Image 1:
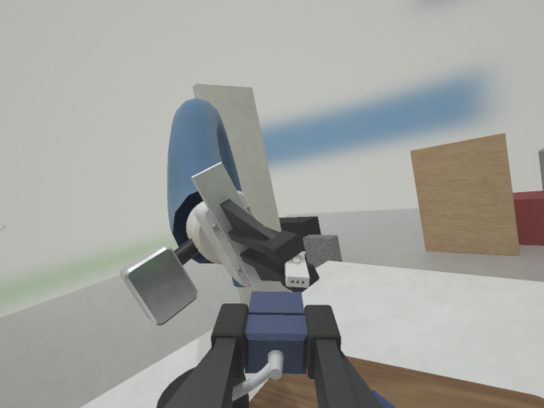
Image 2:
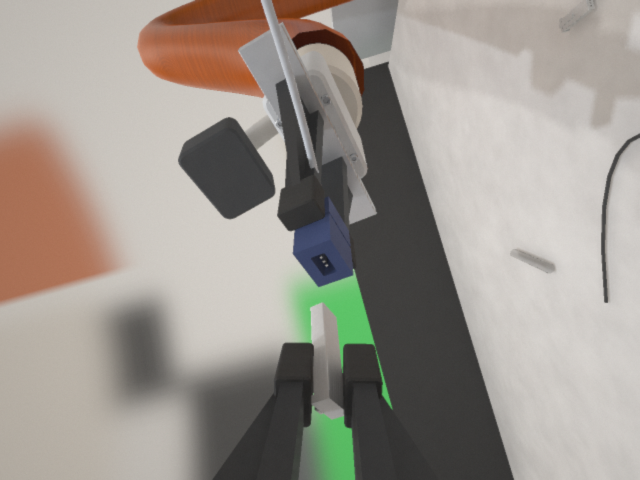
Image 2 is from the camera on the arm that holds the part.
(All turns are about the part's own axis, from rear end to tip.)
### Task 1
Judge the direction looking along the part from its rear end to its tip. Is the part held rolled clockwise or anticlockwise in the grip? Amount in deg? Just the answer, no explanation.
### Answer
29° anticlockwise
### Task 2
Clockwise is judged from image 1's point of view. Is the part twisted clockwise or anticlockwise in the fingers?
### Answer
clockwise
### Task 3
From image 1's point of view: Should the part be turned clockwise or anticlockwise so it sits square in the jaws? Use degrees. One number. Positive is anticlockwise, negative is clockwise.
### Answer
+29
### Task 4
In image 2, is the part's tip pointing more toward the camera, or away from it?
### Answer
away
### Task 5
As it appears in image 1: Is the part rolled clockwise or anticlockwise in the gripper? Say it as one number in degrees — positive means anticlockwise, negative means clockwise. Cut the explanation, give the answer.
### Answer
-29
